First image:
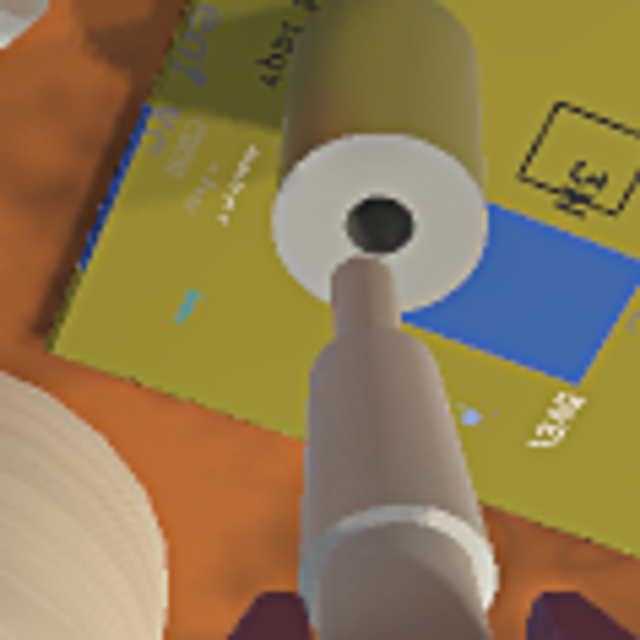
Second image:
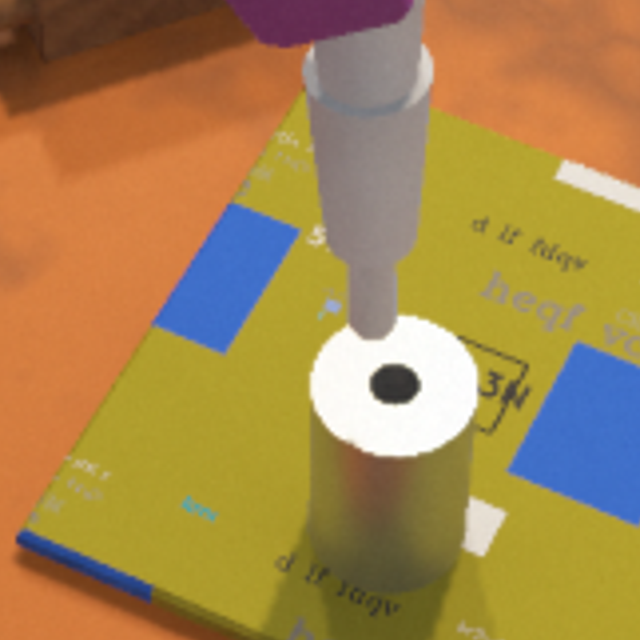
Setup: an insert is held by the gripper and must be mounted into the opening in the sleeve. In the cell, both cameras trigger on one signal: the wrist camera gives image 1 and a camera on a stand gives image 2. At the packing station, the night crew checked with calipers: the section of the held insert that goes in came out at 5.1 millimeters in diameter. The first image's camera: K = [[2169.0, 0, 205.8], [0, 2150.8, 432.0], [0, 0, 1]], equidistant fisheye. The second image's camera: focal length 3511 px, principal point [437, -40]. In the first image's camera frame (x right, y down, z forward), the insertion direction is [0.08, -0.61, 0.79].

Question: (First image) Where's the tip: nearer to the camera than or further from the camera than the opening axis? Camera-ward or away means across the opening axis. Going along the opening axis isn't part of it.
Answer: nearer
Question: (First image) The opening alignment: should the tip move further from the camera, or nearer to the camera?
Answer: further
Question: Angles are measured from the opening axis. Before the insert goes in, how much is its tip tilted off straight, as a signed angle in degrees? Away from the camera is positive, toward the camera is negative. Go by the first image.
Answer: +2.6°
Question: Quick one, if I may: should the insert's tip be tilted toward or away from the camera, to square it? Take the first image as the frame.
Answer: Toward
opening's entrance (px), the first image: [379, 225]
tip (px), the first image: [361, 278]
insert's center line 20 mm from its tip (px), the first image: [378, 422]
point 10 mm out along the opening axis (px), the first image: [377, 291]
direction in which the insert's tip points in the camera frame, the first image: [0.00, -0.57, 0.82]
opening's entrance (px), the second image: [394, 384]
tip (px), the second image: [373, 327]
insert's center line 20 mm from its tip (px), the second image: [370, 197]
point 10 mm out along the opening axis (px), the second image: [397, 330]
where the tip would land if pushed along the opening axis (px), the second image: [370, 392]
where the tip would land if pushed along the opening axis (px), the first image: [365, 199]
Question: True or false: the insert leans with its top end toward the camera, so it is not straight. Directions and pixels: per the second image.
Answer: False
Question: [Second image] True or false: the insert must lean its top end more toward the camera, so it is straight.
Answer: True
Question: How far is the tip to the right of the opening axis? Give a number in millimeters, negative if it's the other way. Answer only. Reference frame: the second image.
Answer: -2.6
